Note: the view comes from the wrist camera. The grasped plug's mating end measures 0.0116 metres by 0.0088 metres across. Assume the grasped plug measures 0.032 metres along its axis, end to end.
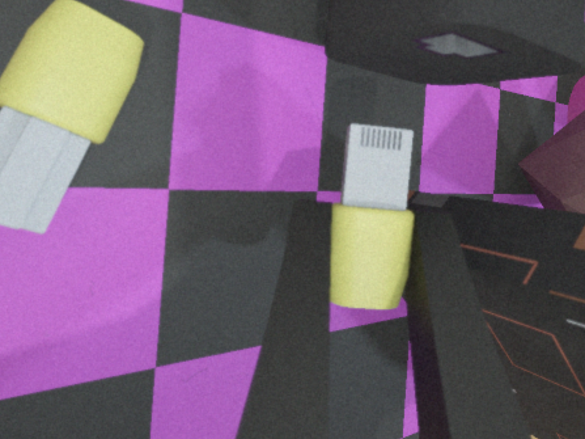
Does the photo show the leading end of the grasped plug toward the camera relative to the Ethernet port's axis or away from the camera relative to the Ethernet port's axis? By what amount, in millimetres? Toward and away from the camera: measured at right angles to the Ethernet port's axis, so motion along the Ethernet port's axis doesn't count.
away, 12 mm
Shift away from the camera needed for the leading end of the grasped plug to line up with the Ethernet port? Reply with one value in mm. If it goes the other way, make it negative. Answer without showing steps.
-12
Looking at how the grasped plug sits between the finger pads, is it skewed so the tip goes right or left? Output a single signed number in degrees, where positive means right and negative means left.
0
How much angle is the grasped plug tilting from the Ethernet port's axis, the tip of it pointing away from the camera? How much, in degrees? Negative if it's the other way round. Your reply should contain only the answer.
0
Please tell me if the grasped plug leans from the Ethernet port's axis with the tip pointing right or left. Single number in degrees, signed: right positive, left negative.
0
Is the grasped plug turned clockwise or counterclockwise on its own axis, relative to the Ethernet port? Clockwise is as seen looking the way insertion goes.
counterclockwise
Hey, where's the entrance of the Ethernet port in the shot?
(459, 46)
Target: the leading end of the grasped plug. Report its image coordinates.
(379, 127)
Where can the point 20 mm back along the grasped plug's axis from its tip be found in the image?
(369, 233)
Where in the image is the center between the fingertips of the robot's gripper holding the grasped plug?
(368, 222)
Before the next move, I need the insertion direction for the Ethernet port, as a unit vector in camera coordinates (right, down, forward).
[0.10, -0.99, 0.04]
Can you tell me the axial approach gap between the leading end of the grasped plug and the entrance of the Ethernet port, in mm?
14 mm
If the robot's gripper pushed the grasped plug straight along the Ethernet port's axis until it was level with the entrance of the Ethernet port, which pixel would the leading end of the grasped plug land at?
(386, 57)
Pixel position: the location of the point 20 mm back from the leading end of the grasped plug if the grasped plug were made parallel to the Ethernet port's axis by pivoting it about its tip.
(369, 233)
